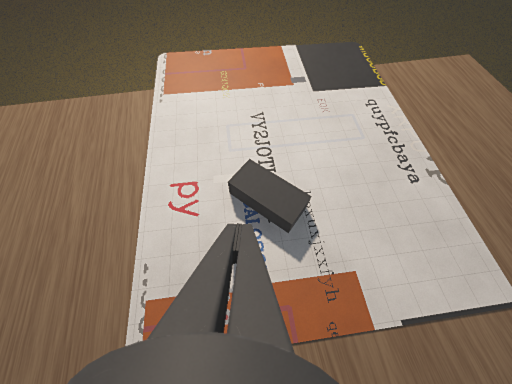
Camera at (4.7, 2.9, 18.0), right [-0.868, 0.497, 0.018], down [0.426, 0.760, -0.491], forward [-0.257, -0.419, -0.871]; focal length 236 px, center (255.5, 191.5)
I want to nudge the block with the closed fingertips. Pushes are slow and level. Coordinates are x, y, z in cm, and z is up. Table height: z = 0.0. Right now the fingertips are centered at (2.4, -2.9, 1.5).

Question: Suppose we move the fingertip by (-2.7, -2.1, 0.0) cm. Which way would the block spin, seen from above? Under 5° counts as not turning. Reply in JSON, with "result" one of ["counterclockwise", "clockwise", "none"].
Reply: {"result": "clockwise"}

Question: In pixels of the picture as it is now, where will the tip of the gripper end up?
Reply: (257, 191)

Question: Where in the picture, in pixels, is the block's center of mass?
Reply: (268, 194)
